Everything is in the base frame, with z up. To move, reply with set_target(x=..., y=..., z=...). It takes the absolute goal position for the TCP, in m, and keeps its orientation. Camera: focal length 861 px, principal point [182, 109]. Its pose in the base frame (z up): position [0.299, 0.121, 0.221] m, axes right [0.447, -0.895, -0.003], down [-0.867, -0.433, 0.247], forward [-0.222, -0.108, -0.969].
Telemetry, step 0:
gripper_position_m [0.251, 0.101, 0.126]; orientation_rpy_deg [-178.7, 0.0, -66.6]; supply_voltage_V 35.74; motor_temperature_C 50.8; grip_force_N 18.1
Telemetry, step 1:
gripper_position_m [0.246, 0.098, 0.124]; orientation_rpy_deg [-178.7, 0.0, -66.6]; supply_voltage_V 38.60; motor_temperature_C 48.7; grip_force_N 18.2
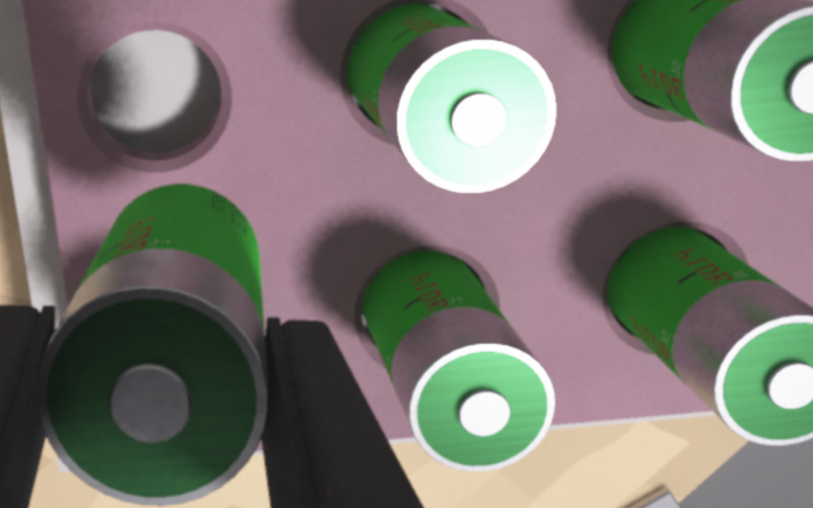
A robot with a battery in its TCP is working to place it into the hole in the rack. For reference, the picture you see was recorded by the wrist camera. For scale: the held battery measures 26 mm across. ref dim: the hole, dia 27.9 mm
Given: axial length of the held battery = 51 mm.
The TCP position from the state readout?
[0.246, 0.098, 0.124]
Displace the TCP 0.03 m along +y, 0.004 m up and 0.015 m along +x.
set_target(x=0.261, y=0.128, z=0.128)
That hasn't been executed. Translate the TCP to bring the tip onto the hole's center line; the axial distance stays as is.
set_target(x=0.260, y=0.111, z=0.124)
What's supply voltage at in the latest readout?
38.60 V
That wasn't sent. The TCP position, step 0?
[0.251, 0.101, 0.126]
